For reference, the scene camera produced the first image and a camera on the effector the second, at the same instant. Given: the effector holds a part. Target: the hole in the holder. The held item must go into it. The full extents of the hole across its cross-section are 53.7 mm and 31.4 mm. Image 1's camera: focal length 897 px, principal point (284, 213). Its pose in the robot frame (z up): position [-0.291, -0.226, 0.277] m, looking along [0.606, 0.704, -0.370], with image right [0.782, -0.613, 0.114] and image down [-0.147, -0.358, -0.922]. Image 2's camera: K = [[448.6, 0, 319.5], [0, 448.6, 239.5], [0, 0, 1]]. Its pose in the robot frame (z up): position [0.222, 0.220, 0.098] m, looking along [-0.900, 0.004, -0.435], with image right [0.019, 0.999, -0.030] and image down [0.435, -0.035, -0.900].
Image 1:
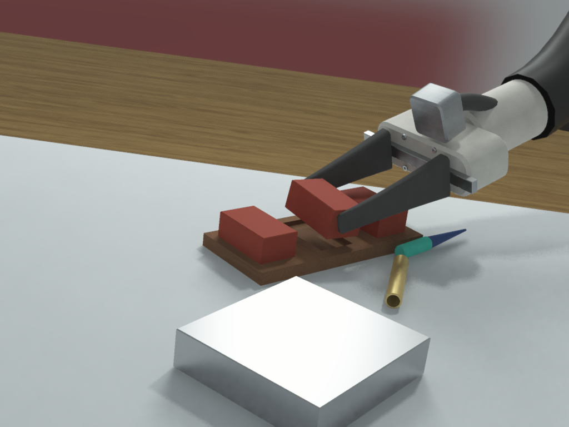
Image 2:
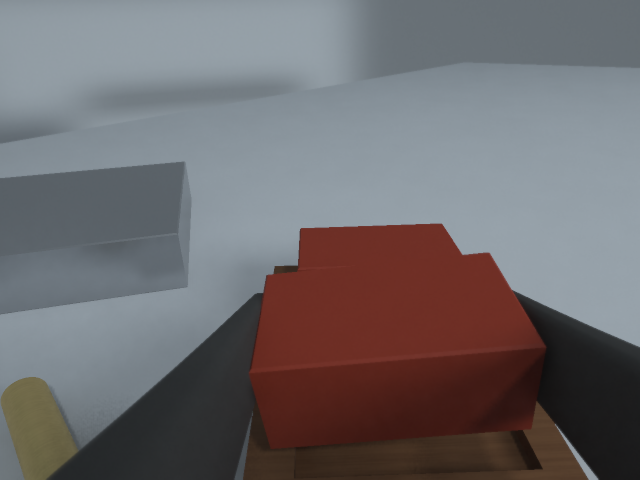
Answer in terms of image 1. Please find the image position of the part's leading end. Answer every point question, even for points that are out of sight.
(320, 221)

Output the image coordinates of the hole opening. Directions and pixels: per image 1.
(314, 233)

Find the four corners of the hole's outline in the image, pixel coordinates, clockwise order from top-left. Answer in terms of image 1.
(277, 223), (308, 217), (352, 243), (321, 250)

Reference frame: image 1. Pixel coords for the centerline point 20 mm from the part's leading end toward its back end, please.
(327, 198)

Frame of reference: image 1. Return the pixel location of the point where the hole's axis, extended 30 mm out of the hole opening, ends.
(319, 197)

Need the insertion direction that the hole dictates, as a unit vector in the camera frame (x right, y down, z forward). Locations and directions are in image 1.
[-0.11, 0.92, 0.37]

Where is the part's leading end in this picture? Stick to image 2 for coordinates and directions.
(388, 382)

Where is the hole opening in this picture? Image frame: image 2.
(404, 416)

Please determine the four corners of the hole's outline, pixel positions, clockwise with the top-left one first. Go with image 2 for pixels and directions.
(297, 375), (490, 368), (543, 469), (293, 478)

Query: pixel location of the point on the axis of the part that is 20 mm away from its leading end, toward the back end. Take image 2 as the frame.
(384, 316)

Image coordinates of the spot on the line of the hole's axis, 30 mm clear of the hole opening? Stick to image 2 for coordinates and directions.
(412, 315)

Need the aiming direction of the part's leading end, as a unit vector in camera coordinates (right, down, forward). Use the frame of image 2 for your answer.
[0.12, 0.85, 0.51]

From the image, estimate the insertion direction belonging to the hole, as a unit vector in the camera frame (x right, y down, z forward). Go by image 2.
[0.03, 0.90, 0.44]

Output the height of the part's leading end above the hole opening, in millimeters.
12 mm

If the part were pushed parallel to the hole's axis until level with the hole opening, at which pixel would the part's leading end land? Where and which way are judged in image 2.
(387, 418)

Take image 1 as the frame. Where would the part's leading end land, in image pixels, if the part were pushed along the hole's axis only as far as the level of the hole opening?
(318, 235)

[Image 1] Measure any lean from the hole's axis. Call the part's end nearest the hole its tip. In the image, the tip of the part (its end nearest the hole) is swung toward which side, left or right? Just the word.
left

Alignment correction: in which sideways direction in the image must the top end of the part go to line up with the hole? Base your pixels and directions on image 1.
Left

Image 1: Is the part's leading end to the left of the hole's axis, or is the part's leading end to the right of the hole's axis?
Right

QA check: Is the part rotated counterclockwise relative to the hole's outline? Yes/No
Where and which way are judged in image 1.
No

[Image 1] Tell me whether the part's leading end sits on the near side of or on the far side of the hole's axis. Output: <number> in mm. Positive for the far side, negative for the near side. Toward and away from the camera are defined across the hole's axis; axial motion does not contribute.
-3

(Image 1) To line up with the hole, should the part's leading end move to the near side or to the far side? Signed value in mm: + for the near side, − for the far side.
-3
